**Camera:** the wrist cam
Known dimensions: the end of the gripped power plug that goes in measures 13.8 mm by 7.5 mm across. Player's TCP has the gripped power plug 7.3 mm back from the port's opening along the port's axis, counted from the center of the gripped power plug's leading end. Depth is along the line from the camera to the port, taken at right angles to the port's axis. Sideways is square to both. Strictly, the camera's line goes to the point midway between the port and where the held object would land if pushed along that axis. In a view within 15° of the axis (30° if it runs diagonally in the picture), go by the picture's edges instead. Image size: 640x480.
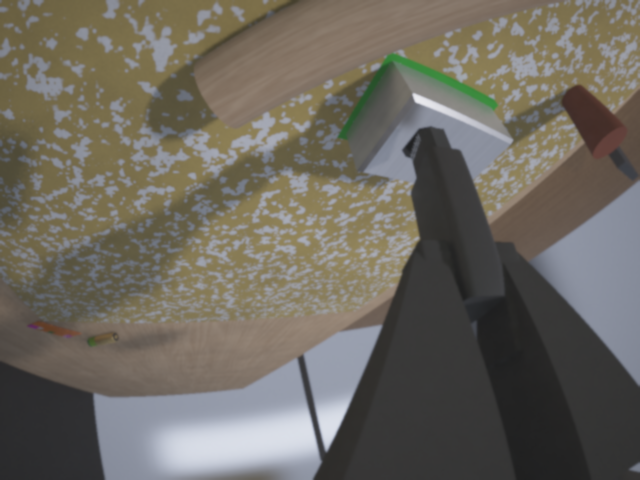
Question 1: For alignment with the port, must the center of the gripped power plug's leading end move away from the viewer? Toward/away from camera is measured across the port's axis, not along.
yes
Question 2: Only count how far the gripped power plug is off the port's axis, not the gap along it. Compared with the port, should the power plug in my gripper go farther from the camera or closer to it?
It should go farther from the camera.
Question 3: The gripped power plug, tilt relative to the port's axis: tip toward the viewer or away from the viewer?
away
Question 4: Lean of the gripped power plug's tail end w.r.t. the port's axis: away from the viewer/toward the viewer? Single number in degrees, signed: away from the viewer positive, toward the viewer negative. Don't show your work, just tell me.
-7.8
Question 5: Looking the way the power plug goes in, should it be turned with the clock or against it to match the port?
With it
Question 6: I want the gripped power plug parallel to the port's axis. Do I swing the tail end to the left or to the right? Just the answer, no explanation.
right
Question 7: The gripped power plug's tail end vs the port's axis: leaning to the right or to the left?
left
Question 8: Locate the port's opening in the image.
[420, 142]
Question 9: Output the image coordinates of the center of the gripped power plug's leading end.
[425, 144]
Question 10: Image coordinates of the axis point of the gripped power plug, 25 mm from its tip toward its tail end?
[445, 208]
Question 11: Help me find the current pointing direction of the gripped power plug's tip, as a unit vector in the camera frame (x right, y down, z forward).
[0.00, -0.84, 0.54]
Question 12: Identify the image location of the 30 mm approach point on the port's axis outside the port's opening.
[453, 217]
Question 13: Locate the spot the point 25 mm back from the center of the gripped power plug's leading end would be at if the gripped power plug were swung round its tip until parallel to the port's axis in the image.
[456, 212]
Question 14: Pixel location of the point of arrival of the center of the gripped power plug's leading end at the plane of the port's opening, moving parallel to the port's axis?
[417, 128]
